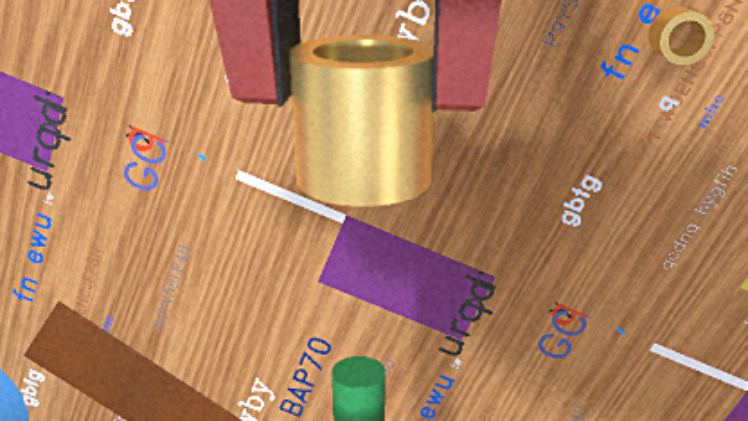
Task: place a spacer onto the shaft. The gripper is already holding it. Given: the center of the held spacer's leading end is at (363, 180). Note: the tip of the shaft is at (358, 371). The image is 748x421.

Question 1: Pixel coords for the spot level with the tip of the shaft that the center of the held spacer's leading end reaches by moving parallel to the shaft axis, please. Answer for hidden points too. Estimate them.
(364, 347)

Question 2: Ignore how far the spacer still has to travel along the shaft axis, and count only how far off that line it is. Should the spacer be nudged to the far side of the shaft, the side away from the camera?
No

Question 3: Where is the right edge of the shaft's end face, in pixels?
(385, 371)

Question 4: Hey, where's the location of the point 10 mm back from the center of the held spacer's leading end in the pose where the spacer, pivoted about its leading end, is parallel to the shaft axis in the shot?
(363, 111)

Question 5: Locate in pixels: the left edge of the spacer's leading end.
(296, 181)

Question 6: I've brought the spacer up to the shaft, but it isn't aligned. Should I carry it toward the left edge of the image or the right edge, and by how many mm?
The left edge, 1.0 mm

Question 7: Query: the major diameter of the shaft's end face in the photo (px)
54

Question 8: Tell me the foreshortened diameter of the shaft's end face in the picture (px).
32

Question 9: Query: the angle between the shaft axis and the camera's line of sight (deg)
54

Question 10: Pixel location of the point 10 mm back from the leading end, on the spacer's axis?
(363, 111)

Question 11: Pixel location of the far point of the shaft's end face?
(358, 355)

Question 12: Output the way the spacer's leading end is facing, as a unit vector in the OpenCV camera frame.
[0.01, 0.87, 0.49]

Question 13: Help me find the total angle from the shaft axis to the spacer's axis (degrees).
0
